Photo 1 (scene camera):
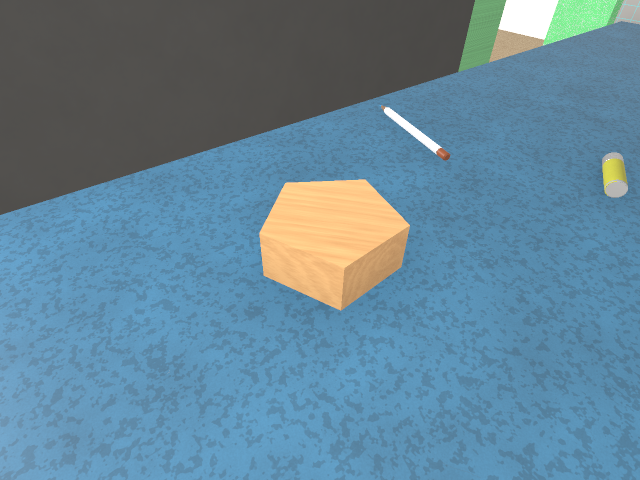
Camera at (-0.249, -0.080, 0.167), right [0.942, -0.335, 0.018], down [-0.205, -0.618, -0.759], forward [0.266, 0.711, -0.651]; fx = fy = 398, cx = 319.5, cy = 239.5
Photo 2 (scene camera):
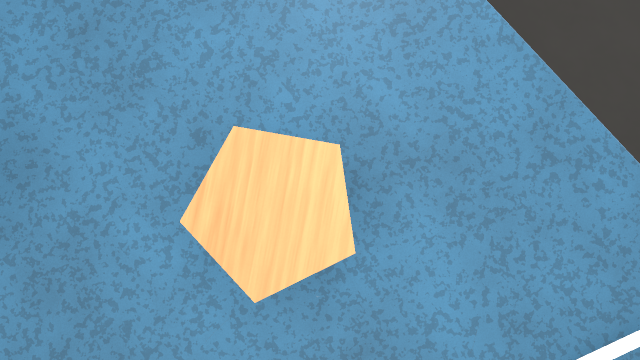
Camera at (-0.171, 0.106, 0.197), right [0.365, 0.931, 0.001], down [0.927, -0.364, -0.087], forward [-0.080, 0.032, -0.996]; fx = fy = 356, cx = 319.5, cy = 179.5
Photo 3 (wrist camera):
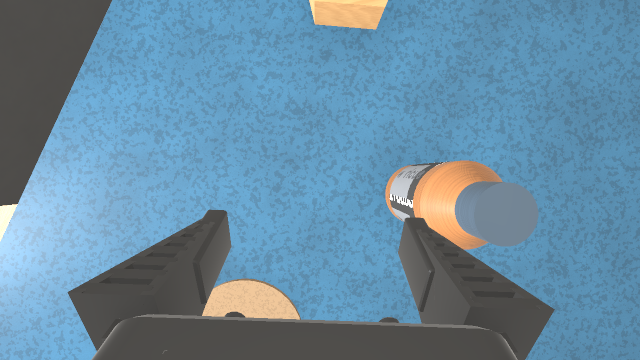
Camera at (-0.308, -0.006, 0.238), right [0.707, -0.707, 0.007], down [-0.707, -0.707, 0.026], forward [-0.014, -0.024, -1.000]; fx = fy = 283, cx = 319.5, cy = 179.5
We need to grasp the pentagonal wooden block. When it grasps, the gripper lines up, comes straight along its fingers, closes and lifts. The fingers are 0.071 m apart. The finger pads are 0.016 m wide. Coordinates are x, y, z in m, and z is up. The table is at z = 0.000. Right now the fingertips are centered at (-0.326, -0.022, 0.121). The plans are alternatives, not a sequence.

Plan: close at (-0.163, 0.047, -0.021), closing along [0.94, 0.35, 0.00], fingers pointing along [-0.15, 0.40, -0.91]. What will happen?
A finger hits the table on the way in.

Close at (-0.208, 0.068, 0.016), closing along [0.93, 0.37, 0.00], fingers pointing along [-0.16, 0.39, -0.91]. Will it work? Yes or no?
No

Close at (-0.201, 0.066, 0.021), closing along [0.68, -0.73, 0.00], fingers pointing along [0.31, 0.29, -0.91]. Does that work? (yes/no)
yes

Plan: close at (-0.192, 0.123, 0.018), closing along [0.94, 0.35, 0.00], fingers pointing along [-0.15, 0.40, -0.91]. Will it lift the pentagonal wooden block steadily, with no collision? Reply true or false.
false

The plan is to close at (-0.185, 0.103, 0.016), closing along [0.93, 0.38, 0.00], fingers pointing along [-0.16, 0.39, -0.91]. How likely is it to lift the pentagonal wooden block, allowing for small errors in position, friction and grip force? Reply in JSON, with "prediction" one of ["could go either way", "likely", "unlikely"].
{"prediction": "unlikely"}

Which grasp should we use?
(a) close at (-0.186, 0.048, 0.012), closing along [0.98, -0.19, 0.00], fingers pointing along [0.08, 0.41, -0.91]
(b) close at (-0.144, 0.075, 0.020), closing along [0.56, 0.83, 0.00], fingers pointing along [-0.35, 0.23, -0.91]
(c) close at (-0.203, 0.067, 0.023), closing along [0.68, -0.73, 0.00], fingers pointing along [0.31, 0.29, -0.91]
(c)

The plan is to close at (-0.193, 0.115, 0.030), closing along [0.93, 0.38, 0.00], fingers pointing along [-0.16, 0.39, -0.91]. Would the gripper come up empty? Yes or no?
Yes
